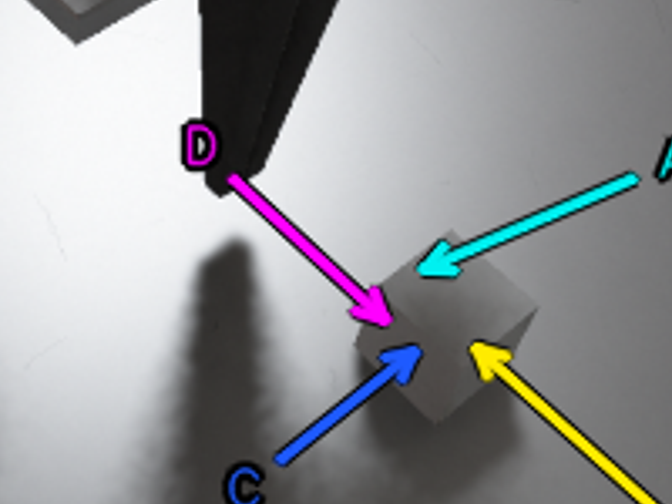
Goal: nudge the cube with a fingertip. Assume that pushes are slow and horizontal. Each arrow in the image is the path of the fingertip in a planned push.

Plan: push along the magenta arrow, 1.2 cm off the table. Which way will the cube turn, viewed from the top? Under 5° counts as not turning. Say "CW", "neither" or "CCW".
CCW
